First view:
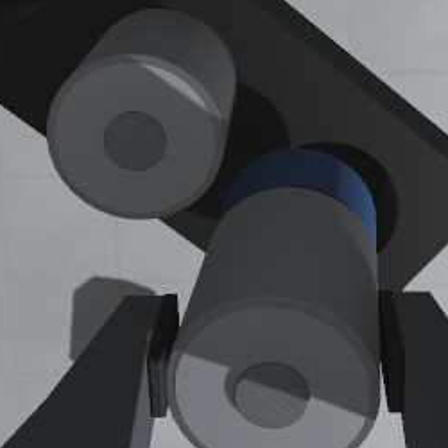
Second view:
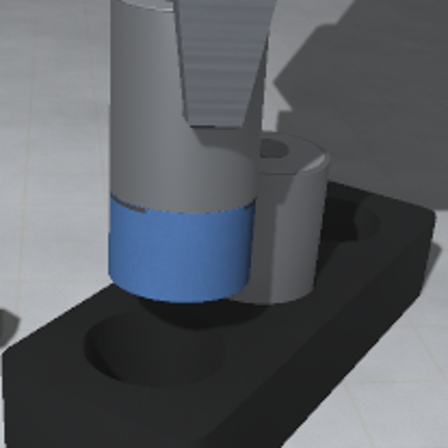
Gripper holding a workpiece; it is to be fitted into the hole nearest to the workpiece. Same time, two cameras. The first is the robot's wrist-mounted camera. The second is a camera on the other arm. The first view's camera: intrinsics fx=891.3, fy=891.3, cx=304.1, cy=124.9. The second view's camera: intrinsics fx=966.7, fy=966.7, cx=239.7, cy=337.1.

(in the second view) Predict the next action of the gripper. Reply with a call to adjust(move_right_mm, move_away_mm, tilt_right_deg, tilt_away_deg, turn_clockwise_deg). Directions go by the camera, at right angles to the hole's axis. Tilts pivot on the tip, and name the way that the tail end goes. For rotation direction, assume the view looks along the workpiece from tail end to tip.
adjust(-4.5, -7.0, 1, -4, 0)
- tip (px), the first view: (299, 218)
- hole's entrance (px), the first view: (325, 210)
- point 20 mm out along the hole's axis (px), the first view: (328, 250)
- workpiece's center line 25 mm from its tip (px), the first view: (290, 275)
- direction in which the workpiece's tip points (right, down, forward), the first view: [0.06, -0.33, 0.94]
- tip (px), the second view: (179, 274)
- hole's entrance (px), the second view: (156, 346)
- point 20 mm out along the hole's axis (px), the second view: (160, 270)
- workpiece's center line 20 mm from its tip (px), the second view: (183, 192)
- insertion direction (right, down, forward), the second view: [-0.09, 0.86, 0.51]
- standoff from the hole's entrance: 15.8 mm
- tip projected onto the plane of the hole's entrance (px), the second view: (175, 332)
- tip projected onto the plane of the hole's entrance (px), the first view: (298, 189)
